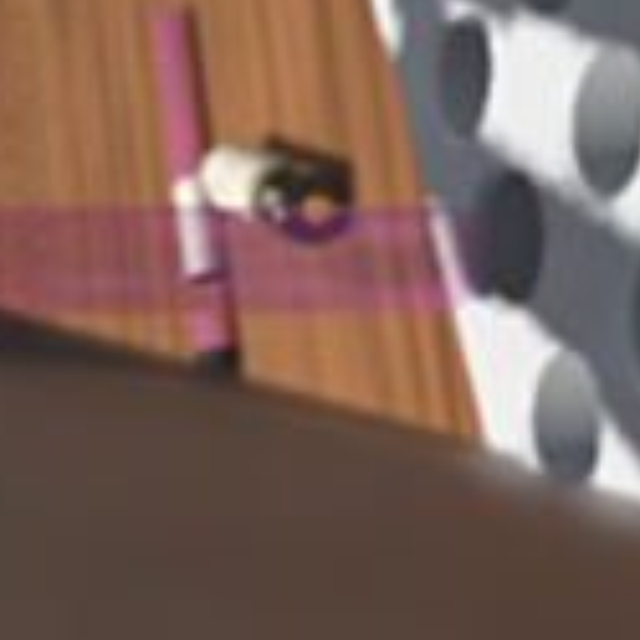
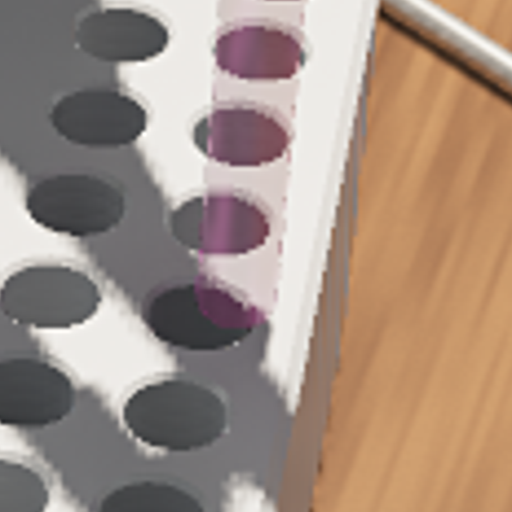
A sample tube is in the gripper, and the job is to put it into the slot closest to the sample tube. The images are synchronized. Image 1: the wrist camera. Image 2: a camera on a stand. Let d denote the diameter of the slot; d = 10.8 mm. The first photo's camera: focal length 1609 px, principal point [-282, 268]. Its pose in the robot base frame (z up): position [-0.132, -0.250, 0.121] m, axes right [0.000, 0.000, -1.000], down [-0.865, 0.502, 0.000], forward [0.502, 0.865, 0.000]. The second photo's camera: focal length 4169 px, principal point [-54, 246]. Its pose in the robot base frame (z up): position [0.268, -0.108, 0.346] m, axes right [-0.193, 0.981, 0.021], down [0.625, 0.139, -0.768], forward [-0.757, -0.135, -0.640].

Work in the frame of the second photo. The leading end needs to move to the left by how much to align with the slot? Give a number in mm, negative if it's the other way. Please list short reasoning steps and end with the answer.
Leading end at [235, 305], slot at [198, 312]
Gap along the axis ≈ 2.0 mm
Pushed straight in, it lands at [234, 319]
Its miss has a component of 36.6 px to the right
Scale that way ≈ 9.48 px/mm
Offset = 36.6 / 9.48 = 3.9 mm
Final answer: 3.9
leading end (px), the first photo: [459, 260]
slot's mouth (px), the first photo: [504, 238]
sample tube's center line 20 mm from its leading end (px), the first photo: [213, 260]
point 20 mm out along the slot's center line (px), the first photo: [252, 238]
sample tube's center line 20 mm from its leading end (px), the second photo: [248, 158]
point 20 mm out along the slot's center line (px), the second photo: [210, 166]
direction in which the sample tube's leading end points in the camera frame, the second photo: [-0.02, 0.77, 0.64]
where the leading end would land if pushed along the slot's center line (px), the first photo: [483, 260]
